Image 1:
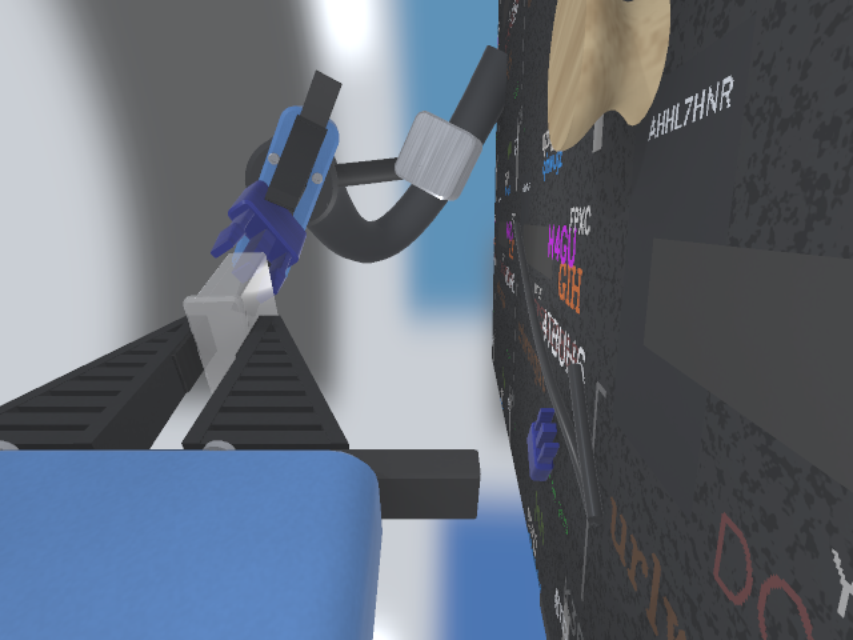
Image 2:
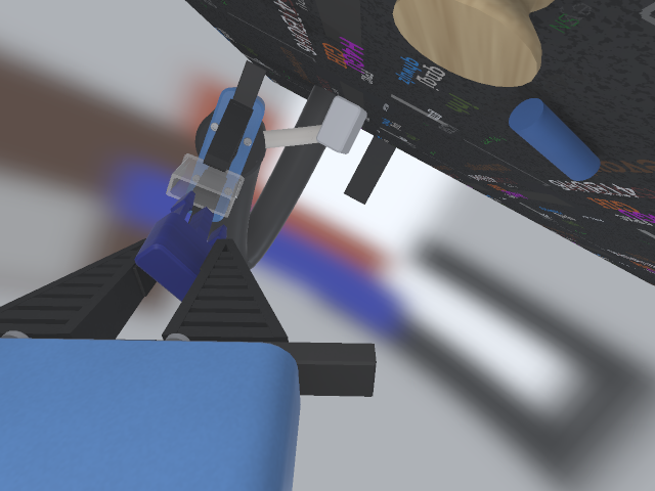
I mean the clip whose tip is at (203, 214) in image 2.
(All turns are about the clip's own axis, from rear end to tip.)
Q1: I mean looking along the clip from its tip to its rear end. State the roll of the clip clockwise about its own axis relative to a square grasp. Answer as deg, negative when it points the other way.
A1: 31.9

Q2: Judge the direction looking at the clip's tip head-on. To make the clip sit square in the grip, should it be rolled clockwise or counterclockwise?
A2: counterclockwise

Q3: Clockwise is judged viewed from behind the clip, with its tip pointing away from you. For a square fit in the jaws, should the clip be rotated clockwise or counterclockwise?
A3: clockwise
